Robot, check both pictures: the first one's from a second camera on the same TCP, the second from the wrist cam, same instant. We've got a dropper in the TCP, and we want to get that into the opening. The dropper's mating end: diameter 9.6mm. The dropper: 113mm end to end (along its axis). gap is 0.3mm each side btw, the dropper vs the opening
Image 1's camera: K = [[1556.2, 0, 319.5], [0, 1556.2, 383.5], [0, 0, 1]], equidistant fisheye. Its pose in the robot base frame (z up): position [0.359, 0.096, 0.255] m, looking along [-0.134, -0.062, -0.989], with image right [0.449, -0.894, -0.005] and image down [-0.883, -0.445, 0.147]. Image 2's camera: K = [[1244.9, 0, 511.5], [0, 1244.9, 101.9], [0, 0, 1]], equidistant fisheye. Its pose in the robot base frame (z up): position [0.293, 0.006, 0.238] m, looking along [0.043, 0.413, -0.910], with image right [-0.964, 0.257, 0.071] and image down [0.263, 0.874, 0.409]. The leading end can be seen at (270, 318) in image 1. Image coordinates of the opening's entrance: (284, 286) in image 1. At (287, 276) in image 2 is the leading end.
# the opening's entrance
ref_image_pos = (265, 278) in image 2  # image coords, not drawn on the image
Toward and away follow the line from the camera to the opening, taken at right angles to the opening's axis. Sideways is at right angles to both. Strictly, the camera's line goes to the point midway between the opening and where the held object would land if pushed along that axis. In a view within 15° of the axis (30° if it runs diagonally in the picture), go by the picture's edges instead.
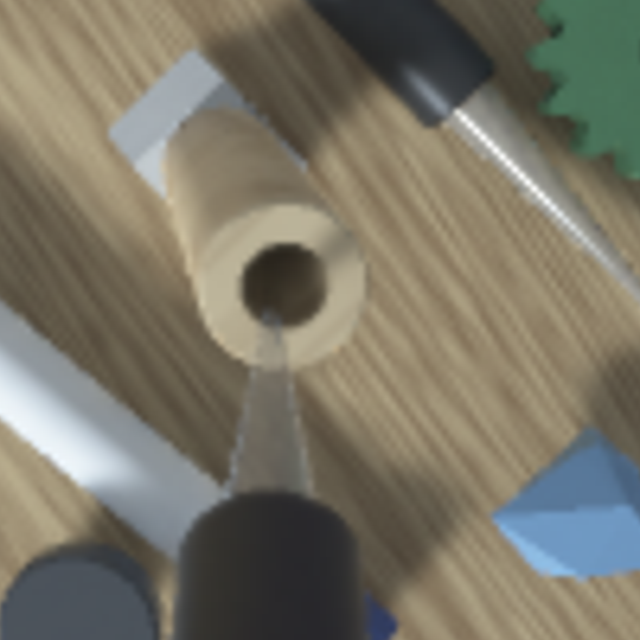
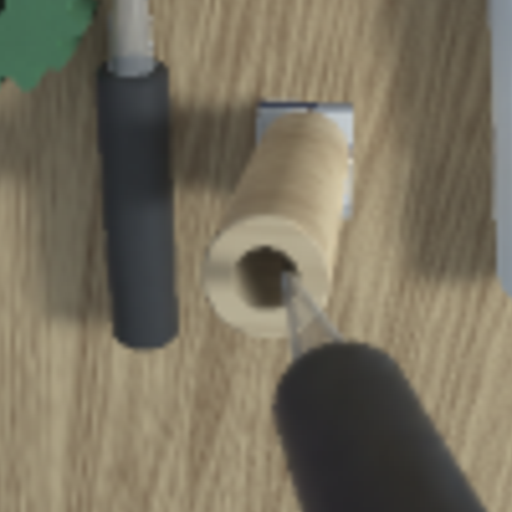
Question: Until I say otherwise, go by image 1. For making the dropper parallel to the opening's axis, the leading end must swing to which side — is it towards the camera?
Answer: no
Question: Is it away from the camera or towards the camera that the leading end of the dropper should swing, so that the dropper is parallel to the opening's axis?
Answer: away
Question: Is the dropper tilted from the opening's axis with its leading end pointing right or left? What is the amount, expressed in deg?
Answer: right, 10°
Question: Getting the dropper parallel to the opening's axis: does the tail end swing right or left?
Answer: right
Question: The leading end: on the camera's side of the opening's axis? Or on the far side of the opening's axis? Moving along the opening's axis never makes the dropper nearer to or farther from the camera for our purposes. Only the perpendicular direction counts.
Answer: far side
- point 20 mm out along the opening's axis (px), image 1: (310, 336)
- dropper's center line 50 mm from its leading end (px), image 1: (270, 575)
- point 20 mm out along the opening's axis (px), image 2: (250, 328)
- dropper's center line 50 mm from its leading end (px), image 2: (344, 410)
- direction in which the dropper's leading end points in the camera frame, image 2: [-0.29, -0.16, 0.94]
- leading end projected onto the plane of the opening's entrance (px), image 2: (288, 273)
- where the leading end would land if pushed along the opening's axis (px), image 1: (269, 314)
